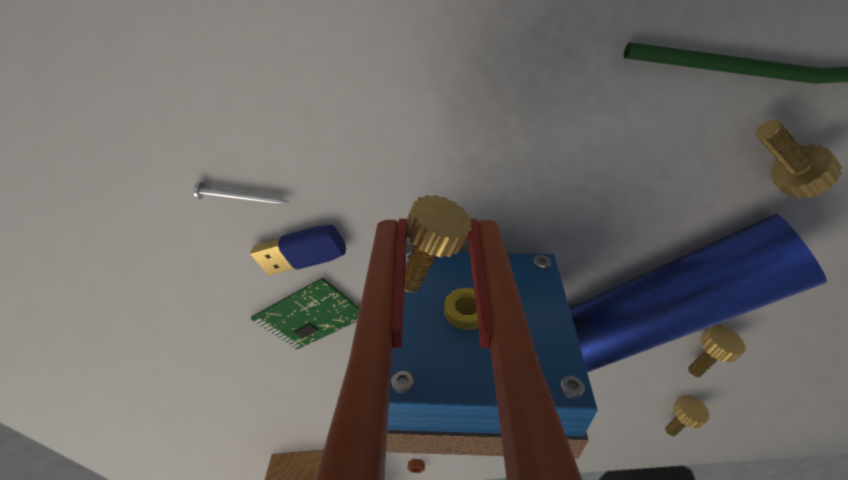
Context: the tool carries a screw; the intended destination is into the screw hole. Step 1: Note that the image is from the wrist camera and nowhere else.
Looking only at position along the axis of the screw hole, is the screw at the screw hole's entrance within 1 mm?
No
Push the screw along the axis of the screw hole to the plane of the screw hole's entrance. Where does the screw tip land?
(410, 324)
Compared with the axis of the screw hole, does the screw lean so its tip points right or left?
Left
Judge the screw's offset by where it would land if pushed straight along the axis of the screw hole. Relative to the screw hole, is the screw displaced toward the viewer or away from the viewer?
Toward the viewer
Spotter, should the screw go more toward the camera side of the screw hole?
No
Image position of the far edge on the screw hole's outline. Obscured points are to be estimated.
(467, 294)
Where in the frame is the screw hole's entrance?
(467, 303)
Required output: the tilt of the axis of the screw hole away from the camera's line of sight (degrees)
41 degrees
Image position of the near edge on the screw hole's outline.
(467, 313)
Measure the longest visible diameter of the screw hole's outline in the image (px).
25 px
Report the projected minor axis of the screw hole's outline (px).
19 px
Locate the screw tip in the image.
(409, 283)
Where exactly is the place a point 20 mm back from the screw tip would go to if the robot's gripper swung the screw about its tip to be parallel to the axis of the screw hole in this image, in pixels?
(407, 224)
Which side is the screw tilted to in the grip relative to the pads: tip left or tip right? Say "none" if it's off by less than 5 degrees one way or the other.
Left
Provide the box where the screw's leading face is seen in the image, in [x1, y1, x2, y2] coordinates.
[398, 275, 419, 292]
